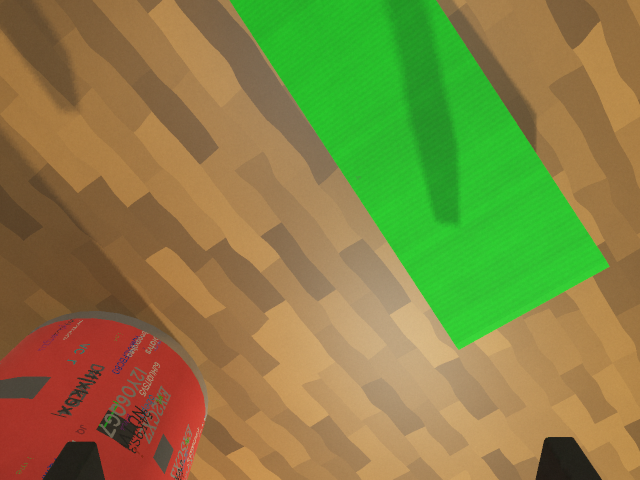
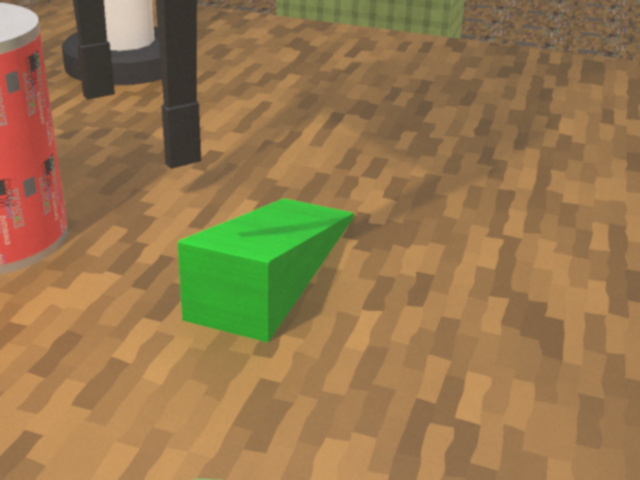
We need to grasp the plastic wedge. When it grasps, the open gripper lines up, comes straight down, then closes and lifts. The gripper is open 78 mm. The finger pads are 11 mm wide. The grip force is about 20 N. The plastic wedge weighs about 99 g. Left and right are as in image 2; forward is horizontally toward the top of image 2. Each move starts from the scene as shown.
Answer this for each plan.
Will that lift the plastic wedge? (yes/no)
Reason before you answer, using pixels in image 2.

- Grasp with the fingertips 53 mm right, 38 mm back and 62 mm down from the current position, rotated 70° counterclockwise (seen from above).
Open fingertips: (165, 311) and (344, 288)
Their height above the table: 18 mm
Way in: clear.
The fingers overlap it by 23 mm from their tips.
They meet a corner or a slope.
That's too steep for friction to hold.
Answer: no

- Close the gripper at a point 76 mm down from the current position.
Open fingertips: (116, 239) and (189, 316)
Their height above the table: 3 mm
Way in: a finger hits the plastic wedge at (186, 244).
Answer: no
